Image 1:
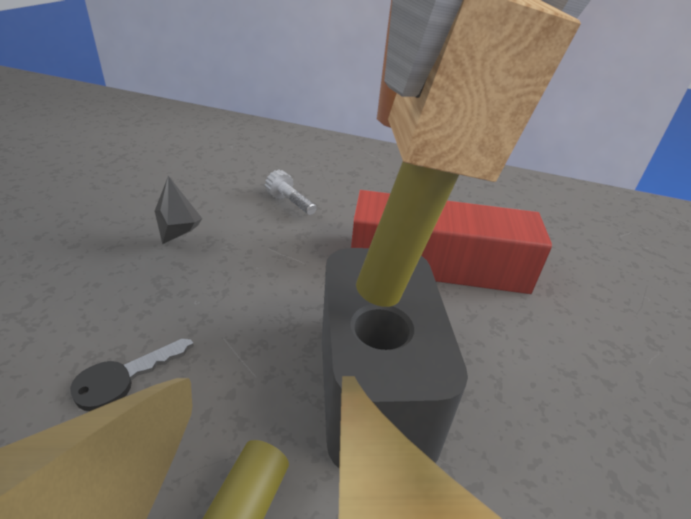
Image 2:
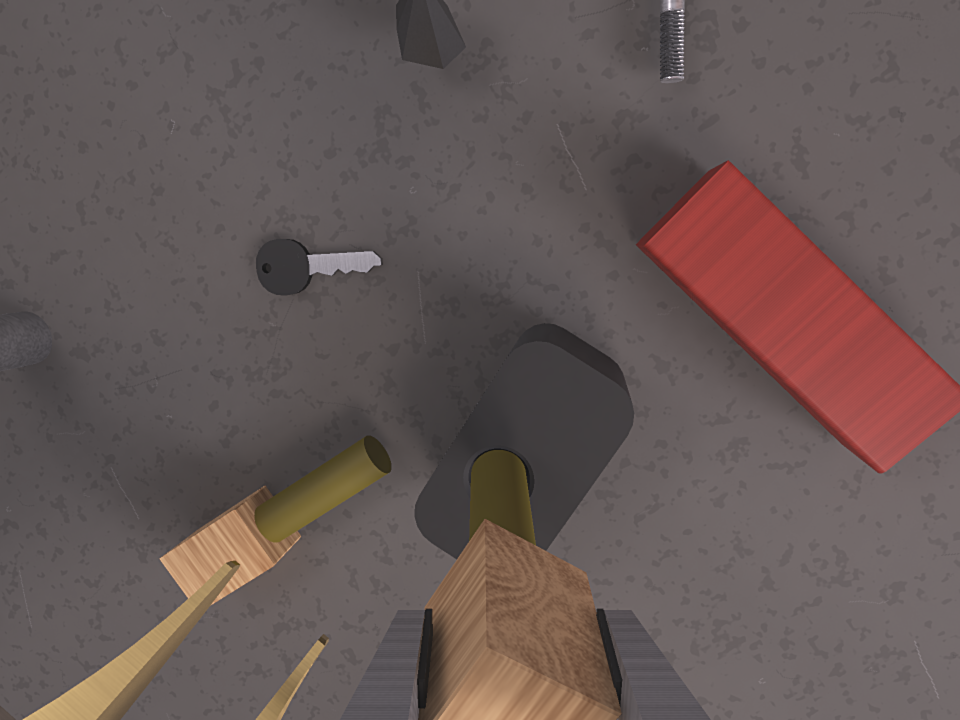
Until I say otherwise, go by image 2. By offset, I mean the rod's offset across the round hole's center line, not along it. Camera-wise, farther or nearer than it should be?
Nearer
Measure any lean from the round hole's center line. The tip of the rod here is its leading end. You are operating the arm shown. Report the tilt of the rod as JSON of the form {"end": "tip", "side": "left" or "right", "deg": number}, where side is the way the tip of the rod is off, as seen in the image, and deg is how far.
{"end": "tip", "side": "left", "deg": 10}
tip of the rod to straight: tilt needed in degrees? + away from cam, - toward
+4°
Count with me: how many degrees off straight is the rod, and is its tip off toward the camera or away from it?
4 degrees, toward the camera.
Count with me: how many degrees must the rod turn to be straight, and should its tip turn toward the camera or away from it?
4 degrees, away from the camera.
